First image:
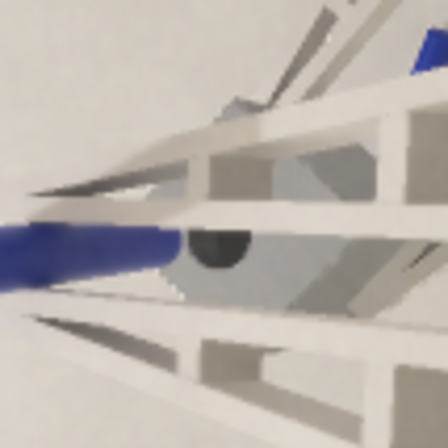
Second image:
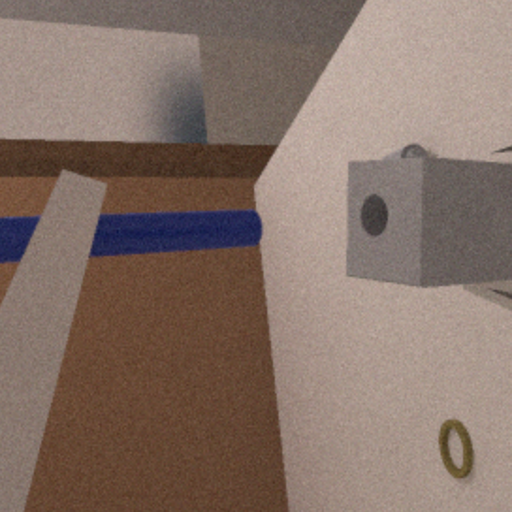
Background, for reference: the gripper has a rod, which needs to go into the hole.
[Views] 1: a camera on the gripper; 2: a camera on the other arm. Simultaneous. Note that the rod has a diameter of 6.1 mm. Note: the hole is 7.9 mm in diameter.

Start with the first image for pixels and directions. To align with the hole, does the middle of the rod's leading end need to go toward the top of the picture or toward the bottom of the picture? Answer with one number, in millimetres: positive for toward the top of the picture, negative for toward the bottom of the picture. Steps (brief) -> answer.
Tip at [155, 240], hole at [218, 236]
Gap along the axis ≈ 25.9 mm
Pushed straight in, it lands at [235, 242]
Its miss has a component of 5.1 px toward the bottom of the picture
Scale that way ≈ 8.14 px/mm
Offset = 5.1 / 8.14 = 0.6 mm
Final answer: +0.6

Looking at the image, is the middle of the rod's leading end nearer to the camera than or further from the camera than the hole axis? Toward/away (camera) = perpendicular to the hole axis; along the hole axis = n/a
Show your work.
The first image: tip at [155, 240], hole at [218, 236]
The second image: tip at [254, 227], hole at [373, 215]
Let g be the gap along the axis, d the offset away from the first image's camera, and s the offset downward in the first image
s ≈ 0.6 mm
In the first image it looks 6.5 mm out along the axis: 0.33 g + 0.94 d = 6.5
In the second image it looks 19.5 mm out along the axis: 0.78 g + 0.41 d + 0.48 s = 19.5
Solving: g = 25.7 mm, d = -2.1 mm
Final answer: nearer

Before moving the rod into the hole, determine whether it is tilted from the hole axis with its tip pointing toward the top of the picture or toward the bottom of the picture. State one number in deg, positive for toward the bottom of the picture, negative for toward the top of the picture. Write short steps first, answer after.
Tip at [155, 240]
30 mm back along its center line: [34, 255]
If it were straight, that would be at [34, 237]
The difference has a component of 18.3 px toward the bottom of the picture
At about 10.75 px/mm, that's 18.3 / 10.75 = 1.7 mm
Its back end leans asin(1.7 / 30) = 3° that way, so its tip points toward the top of the picture
Final answer: -3
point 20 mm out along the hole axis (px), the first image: [157, 234]
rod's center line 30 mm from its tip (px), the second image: [59, 237]
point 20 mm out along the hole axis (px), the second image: [282, 215]
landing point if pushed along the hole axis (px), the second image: [376, 226]

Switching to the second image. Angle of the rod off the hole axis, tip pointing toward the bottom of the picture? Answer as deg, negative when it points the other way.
-2

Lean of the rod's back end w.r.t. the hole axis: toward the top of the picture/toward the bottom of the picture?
down

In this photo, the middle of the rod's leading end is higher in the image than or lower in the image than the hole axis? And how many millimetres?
lower, 2.1 mm

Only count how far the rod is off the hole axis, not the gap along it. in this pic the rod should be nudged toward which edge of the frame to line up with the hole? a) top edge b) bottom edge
a
